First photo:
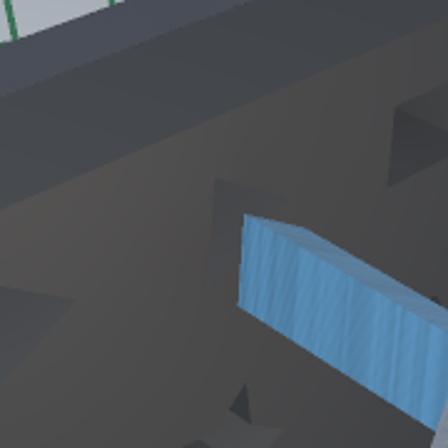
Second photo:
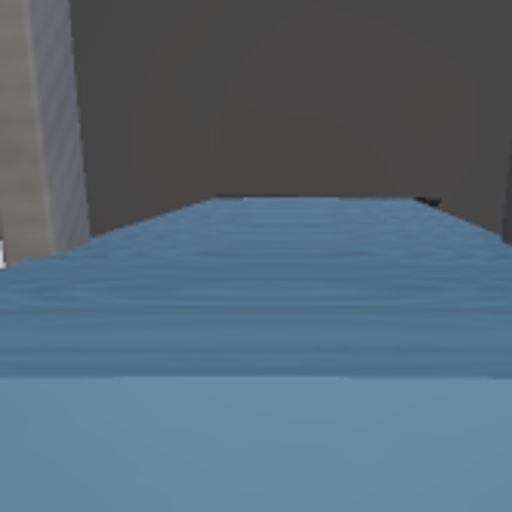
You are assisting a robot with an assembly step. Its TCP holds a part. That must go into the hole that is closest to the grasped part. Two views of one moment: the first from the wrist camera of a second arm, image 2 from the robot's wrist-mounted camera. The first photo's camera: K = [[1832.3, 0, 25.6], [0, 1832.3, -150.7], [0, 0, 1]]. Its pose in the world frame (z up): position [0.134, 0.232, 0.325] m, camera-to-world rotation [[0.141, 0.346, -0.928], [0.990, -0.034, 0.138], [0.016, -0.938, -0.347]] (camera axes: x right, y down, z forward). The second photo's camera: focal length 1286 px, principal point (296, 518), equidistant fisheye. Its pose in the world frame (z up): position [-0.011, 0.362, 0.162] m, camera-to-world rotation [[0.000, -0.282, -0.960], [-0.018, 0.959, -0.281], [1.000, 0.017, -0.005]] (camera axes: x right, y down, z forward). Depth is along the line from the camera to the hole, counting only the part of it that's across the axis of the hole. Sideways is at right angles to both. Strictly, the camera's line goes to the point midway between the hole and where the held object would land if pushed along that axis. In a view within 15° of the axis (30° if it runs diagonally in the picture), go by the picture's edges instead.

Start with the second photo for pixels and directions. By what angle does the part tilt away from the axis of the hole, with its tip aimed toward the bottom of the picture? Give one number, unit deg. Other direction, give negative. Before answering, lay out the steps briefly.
Tip at (312, 254)
50 mm back along its center line: (303, 322)
If it were straight, that would be at (316, 322)
The difference has a component of 0.2 px toward the top of the picture
At about 19.6 px/mm, that's 0.2 / 19.6 = 0.0 mm
Its tail end leans asin(0.0 / 50) = 0° that way
=> 0
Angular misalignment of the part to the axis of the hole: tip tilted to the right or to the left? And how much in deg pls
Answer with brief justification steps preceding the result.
Tip at (312, 254)
50 mm back along its center line: (303, 322)
If it were straight, that would be at (316, 322)
The difference has a component of 12.7 px to the left
At about 19.82 px/mm, that's 12.7 / 19.82 = 0.6 mm
Its tail end leans asin(0.6 / 50) = 1° that way, so its tip points to the right
=> 1 degree right
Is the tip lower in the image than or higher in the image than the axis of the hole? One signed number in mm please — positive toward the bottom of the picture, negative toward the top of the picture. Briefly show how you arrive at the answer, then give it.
Tip at (312, 254), hole at (327, 260)
Gap along the axis ≈ 6.7 mm
Pushed straight in, it lands at (312, 249)
Its miss has a component of 11.7 px toward the top of the picture
Scale that way ≈ 10.55 px/mm
Offset = 11.7 / 10.55 = 1.1 mm
=> -1.1
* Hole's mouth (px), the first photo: (237, 222)
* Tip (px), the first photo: (262, 249)
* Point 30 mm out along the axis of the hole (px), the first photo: (380, 304)
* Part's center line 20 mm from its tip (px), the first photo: (358, 306)
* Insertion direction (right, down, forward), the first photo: [-0.65, -0.27, 0.71]
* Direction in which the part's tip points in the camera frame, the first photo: [-0.65, -0.29, 0.71]
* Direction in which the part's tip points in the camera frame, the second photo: [0.02, -0.27, 0.96]
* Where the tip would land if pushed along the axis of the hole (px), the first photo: (232, 231)
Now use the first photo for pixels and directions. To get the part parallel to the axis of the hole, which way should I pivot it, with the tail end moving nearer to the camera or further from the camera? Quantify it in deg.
0 degrees
